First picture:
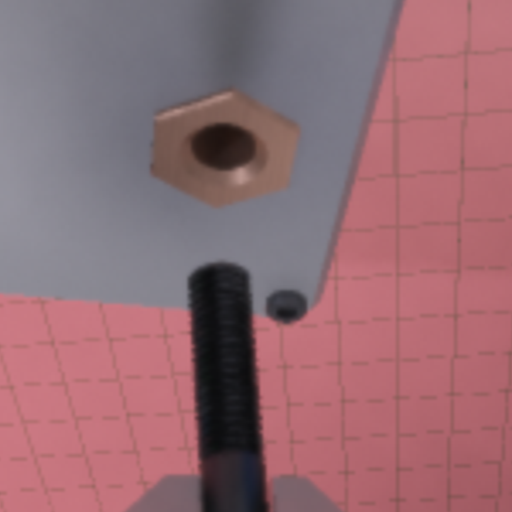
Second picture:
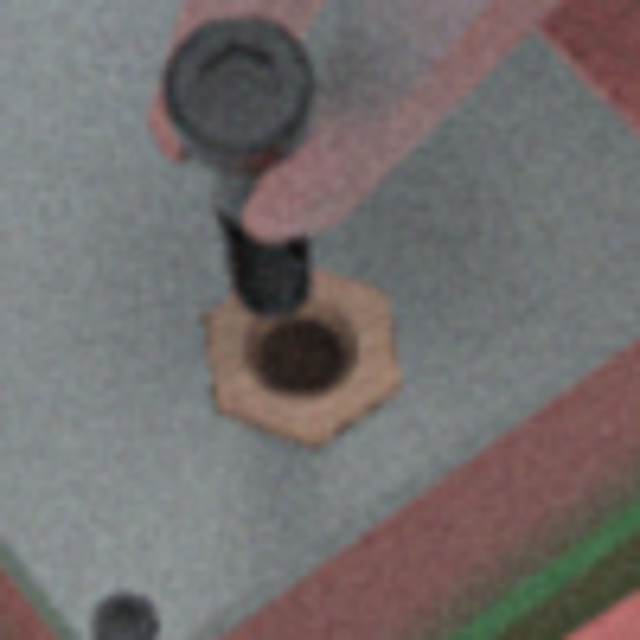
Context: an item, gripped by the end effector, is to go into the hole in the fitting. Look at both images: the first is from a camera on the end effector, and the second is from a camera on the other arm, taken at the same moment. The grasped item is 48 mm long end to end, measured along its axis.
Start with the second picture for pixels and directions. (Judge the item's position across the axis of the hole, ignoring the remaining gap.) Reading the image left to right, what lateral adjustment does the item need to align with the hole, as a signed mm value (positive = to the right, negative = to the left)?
+2 mm
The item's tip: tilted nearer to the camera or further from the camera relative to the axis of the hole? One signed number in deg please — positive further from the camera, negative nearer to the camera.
8
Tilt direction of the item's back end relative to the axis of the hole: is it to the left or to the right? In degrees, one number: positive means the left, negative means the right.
2
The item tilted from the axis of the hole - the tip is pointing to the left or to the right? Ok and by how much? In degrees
2° right
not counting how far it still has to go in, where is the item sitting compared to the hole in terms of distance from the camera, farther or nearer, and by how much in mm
nearer, 2 mm
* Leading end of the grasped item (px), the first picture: (218, 277)
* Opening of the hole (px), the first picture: (223, 155)
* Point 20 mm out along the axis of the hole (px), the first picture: (218, 277)
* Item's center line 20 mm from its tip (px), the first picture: (229, 423)
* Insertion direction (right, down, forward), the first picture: [0.04, -0.85, 0.52]
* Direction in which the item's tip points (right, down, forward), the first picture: [-0.06, -0.91, 0.41]
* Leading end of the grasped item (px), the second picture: (272, 281)
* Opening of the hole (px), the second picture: (301, 348)
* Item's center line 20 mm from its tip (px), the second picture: (259, 205)
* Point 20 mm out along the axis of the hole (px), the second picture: (295, 250)
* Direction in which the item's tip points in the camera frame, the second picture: [0.15, 0.41, 0.90]
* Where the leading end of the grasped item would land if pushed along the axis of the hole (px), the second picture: (279, 366)
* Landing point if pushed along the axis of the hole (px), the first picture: (223, 171)
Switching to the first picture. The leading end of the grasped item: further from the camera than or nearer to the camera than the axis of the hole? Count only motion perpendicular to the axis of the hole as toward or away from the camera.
Further
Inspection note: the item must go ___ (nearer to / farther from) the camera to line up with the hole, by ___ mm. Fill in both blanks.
Nearer to, 3 mm
